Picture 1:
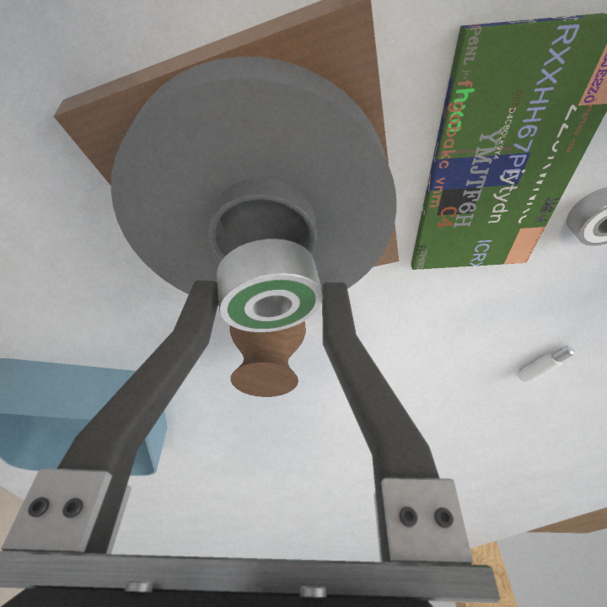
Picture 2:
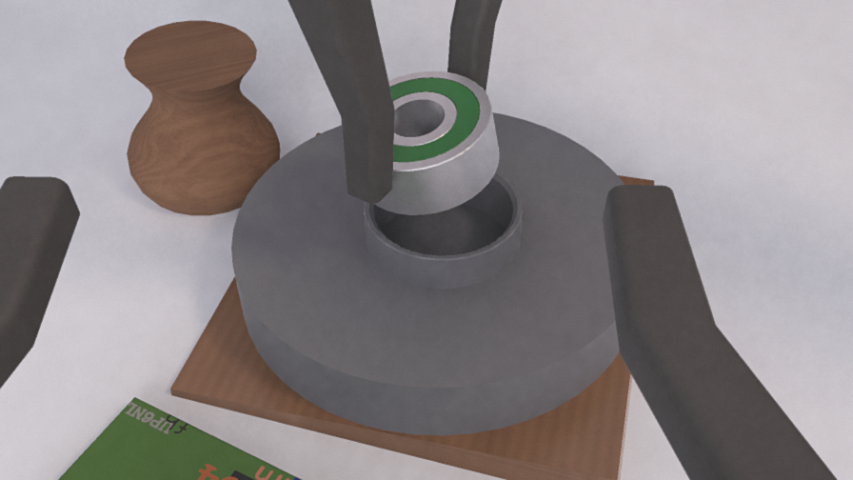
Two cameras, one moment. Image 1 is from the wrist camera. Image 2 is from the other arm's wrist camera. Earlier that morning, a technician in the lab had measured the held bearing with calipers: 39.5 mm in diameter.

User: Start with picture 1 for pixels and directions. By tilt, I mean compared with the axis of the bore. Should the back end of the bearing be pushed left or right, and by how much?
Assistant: Left, 9.6°

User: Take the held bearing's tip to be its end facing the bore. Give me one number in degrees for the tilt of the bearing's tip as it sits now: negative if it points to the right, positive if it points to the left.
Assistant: +9.6°

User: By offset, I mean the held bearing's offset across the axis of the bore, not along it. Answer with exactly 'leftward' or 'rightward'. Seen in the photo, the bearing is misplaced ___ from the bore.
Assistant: rightward

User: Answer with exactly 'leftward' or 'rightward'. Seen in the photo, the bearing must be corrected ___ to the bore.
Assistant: leftward

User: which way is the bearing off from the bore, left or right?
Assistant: right

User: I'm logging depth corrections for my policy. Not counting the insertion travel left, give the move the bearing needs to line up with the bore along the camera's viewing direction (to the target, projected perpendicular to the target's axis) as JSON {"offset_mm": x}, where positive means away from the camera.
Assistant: {"offset_mm": -3.5}

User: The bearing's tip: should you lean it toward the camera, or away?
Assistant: away
